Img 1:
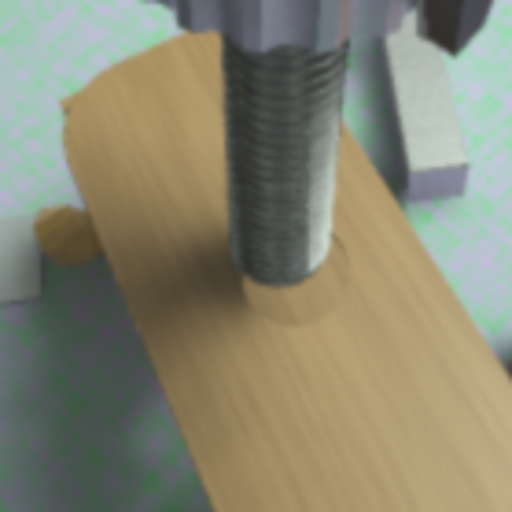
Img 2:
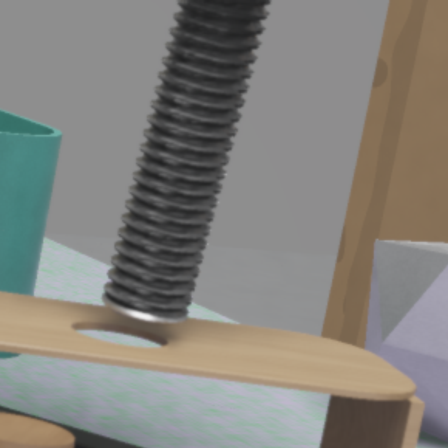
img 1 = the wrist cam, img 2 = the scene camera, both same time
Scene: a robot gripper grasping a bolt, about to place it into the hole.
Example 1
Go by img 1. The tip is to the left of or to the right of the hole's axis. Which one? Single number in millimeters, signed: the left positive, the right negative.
2.5
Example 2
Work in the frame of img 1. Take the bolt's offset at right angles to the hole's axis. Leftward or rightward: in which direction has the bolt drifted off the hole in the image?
Leftward
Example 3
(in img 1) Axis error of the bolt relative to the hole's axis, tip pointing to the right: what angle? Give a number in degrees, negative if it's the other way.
-6
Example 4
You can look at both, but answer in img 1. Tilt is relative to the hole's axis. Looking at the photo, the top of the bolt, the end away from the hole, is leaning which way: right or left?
right
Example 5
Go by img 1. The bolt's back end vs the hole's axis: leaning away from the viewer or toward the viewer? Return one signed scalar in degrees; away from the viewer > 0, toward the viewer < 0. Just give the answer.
4
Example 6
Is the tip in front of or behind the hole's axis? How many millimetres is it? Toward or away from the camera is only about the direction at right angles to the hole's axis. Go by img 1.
4.0 mm behind
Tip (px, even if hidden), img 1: (278, 243)
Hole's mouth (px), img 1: (296, 272)
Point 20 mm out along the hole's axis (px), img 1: (289, 229)
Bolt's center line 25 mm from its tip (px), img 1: (280, 174)
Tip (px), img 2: (143, 310)
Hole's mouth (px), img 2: (119, 334)
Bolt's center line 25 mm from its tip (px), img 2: (171, 201)
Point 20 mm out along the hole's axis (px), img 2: (136, 244)
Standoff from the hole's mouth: 5.8 mm
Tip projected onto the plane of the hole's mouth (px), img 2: (138, 336)
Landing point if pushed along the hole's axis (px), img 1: (280, 255)
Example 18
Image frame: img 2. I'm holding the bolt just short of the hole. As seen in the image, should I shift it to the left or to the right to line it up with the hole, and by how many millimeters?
To the left, 4.1 mm
